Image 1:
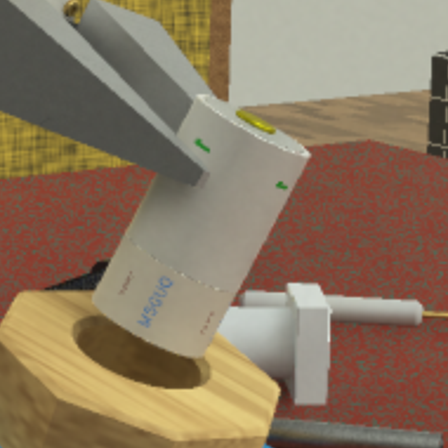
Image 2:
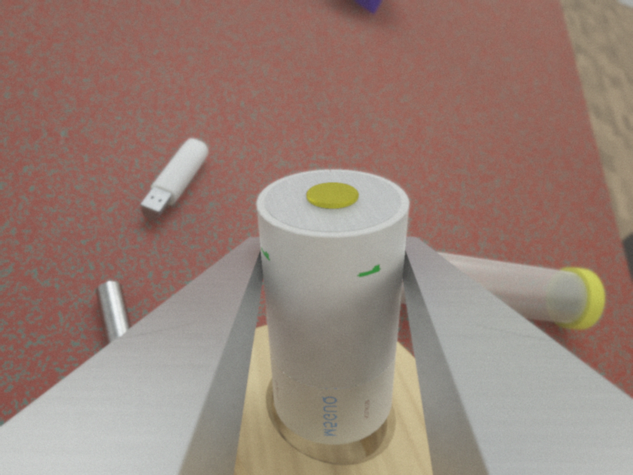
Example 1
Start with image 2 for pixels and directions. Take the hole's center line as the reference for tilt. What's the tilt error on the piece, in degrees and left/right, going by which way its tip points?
13° right
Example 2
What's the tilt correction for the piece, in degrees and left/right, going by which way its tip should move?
13° left
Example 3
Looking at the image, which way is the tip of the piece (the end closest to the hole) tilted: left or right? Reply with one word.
right
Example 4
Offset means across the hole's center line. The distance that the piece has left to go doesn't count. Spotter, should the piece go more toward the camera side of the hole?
No
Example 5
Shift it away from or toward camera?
Away
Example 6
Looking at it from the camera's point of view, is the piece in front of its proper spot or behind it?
front
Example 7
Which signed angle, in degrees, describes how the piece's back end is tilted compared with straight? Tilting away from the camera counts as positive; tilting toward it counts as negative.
-4°
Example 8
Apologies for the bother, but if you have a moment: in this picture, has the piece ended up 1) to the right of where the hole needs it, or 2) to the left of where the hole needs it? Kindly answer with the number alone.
2
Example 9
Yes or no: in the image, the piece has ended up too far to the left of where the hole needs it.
Yes
